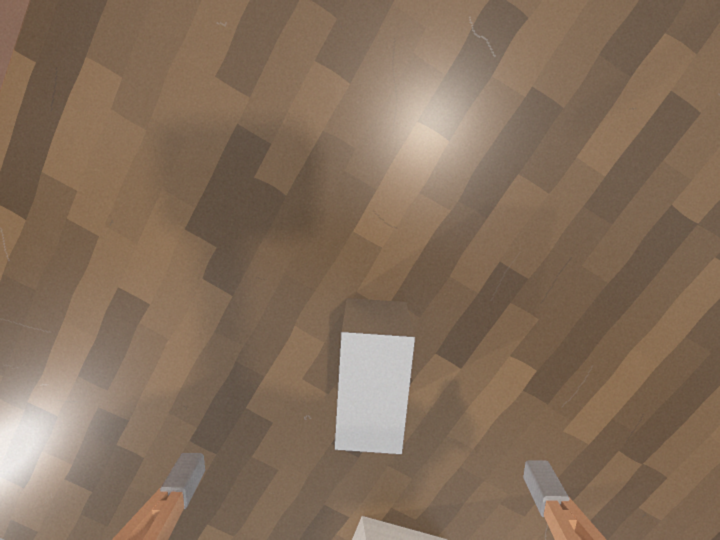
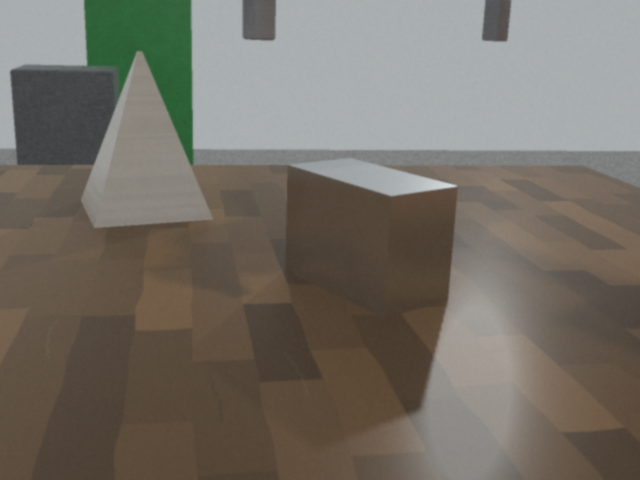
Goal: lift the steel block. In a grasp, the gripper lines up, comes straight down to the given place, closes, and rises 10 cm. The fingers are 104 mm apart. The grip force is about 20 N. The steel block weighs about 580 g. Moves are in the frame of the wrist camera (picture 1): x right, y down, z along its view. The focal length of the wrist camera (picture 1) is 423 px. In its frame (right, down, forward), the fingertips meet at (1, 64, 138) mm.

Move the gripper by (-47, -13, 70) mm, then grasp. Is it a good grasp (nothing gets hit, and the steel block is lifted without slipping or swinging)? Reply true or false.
false
